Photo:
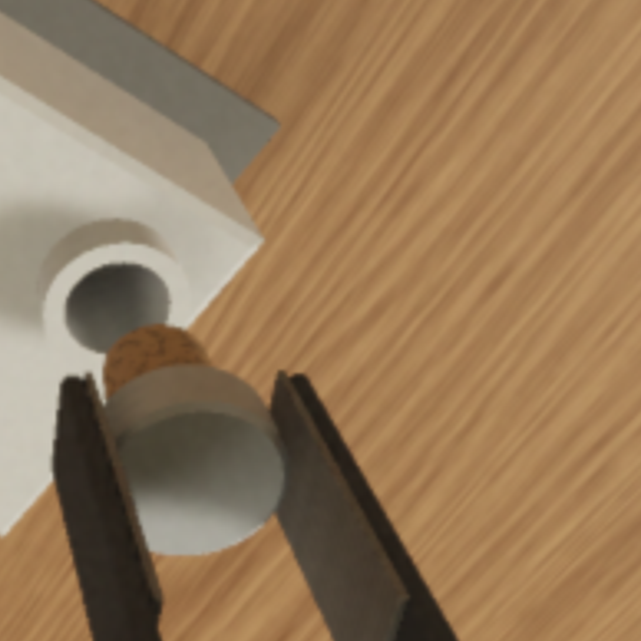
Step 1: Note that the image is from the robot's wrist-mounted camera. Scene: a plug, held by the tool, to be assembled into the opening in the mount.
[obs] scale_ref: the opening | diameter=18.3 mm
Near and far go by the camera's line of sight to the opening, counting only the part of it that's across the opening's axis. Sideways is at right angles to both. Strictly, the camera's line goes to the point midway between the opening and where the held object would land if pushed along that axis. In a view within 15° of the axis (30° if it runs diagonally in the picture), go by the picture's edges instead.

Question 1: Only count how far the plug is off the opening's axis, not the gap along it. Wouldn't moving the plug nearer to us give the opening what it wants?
No
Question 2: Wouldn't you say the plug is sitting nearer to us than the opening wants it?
Yes
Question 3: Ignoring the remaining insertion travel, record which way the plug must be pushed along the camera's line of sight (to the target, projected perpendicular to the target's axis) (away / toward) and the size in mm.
Away, 4.9 mm
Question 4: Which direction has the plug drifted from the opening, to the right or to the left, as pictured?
It has drifted to the right.
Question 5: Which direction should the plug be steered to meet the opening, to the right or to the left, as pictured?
It should be steered to the left.
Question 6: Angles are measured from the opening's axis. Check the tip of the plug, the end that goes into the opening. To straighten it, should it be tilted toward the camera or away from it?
Toward the camera
